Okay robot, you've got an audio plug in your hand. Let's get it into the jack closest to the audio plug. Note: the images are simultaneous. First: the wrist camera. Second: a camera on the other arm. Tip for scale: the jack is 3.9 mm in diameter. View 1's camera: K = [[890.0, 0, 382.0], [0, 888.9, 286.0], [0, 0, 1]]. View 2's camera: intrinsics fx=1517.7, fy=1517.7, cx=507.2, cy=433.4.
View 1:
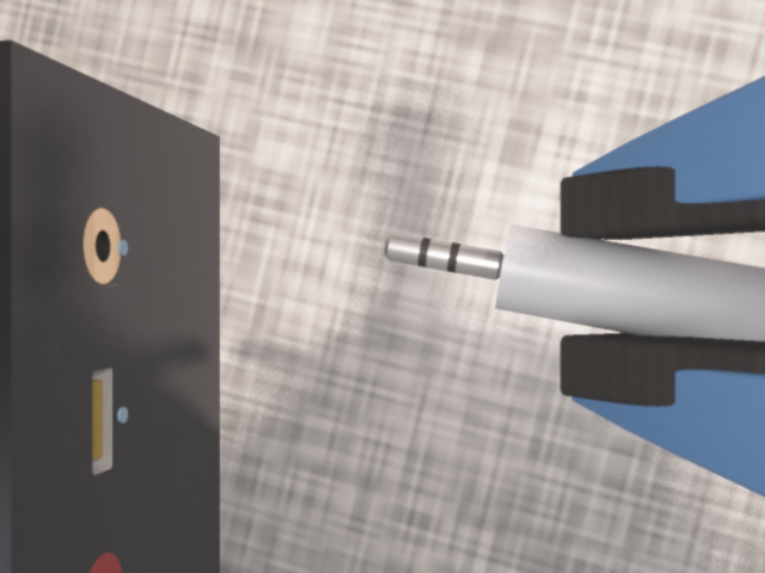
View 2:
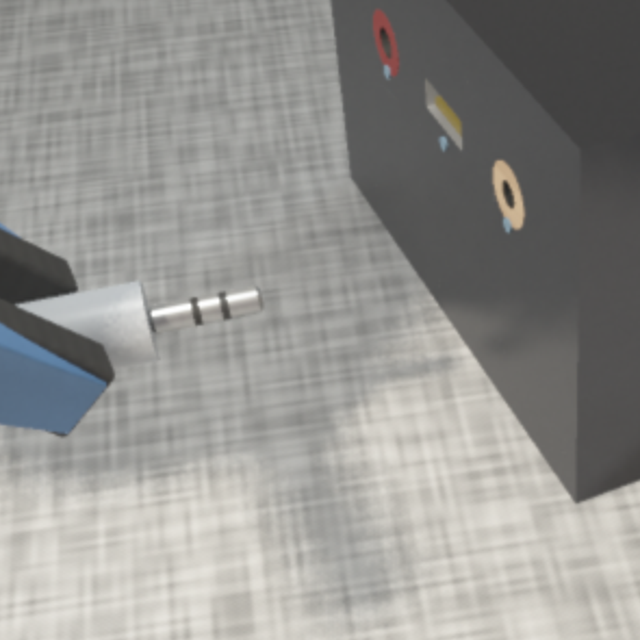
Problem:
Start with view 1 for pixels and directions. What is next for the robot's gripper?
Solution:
Swing the audio plug's rear end 10.6° up in the image, pivoting on its tip. Shift the audio plug 4.6 mm toward the camera. Then guide it straight in.

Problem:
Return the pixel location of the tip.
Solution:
(386, 245)

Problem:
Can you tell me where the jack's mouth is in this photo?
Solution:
(102, 246)

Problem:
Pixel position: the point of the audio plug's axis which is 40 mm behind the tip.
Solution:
(732, 307)

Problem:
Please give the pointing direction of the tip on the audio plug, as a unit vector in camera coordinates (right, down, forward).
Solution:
[-0.97, -0.18, 0.15]

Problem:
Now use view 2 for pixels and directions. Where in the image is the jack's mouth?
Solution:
(508, 194)

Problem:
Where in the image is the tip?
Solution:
(262, 298)

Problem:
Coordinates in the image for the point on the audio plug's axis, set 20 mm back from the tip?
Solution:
(100, 330)

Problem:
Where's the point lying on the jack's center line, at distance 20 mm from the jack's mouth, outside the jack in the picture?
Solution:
(363, 237)

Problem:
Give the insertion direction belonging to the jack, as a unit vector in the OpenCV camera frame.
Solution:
[0.90, -0.31, 0.29]

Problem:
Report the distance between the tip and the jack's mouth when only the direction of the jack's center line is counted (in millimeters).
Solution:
34.0 mm

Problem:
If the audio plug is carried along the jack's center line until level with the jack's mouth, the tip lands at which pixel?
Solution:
(509, 223)

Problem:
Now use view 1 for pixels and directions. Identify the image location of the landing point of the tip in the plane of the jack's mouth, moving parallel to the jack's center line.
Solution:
(120, 247)

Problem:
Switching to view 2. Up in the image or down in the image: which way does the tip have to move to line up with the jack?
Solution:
up
